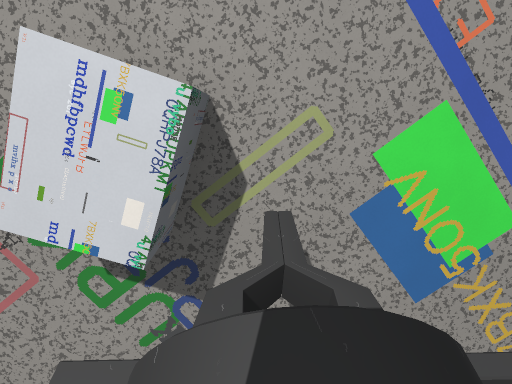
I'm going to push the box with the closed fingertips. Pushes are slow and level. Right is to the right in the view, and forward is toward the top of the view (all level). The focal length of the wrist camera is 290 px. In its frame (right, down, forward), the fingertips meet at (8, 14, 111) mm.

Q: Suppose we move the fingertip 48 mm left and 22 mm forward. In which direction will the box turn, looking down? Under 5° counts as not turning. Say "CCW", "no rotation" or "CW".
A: no rotation

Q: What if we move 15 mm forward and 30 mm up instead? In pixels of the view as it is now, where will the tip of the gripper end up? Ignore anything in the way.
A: (288, 216)

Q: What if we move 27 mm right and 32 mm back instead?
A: (340, 300)

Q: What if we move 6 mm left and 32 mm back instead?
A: (259, 300)

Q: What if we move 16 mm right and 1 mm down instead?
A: (319, 227)
